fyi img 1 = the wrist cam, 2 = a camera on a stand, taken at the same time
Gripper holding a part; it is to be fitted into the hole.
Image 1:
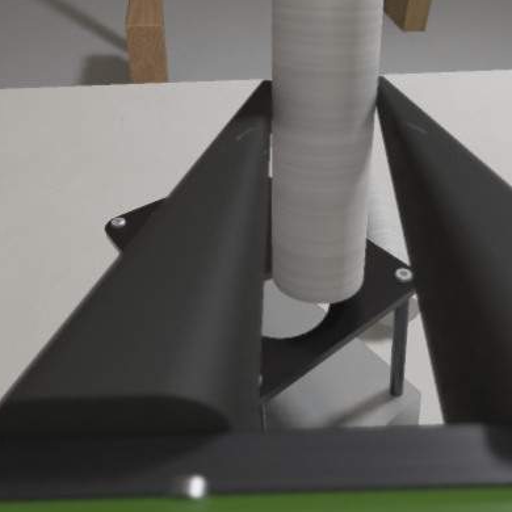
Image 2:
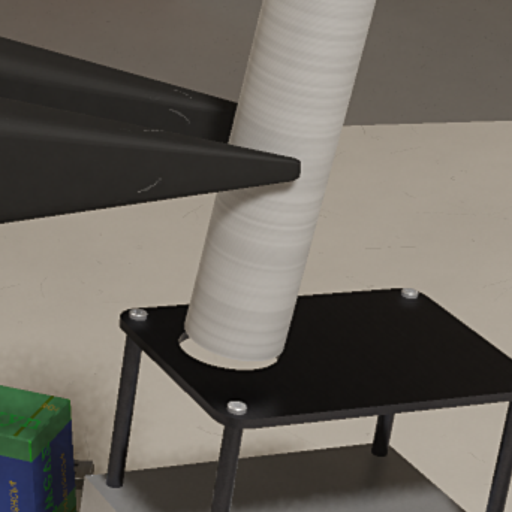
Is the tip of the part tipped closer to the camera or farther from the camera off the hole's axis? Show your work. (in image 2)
If it were straight, the part would be seen about 66° from end-on
It's seen about 63° from end-on
Its rear end leans 66 - 63 = 3° closer to the camera, so its tip points farther from the camera
=> farther
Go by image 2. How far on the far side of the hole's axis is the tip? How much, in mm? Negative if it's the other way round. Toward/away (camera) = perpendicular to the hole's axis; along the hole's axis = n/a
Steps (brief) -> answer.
Image 2: tip at (234, 335), hole at (229, 347)
Image 1: tip at (317, 273), hole at (283, 301)
Let g be the gap along the axis, d the offset away from image 2's camera, and s the offset to the right in image 2
s ≈ 0.8 mm
In image 2 it looks 3.3 mm out along the axis: 0.91 g + 0.41 d = 3.3
In image 1 it looks 10.6 mm across the axis (right is positive): -1.0 d - 0.04 s = 10.6
Solving: g = 8.4 mm, d = -10.6 mm
=> -10.6
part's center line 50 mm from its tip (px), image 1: (323, 112)
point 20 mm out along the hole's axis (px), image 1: (279, 247)
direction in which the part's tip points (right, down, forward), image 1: [-0.02, 0.94, 0.35]
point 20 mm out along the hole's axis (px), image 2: (240, 279)
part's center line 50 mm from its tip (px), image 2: (277, 165)
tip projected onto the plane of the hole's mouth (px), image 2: (229, 363)
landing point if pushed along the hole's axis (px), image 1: (318, 295)
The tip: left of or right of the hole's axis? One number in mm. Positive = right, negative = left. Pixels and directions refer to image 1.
+10.5
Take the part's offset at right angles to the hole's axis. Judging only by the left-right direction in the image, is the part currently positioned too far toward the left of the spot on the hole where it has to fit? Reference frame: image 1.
No
